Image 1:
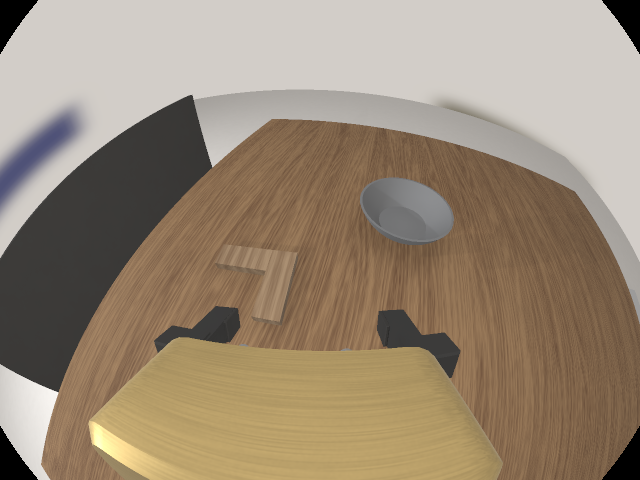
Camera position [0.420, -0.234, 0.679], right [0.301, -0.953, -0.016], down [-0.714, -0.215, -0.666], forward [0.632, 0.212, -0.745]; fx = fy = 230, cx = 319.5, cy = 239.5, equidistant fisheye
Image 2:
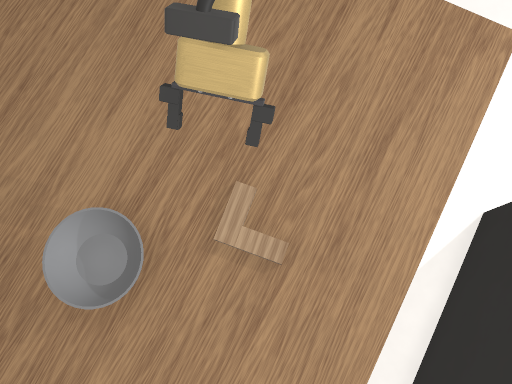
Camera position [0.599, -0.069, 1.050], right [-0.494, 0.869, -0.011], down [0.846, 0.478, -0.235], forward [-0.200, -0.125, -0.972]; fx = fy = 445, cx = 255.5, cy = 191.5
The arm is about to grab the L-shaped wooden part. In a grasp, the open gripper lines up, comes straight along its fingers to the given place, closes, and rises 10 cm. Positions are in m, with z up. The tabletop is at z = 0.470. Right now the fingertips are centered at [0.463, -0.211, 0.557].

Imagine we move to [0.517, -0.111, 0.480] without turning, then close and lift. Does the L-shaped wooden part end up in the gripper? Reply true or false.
false
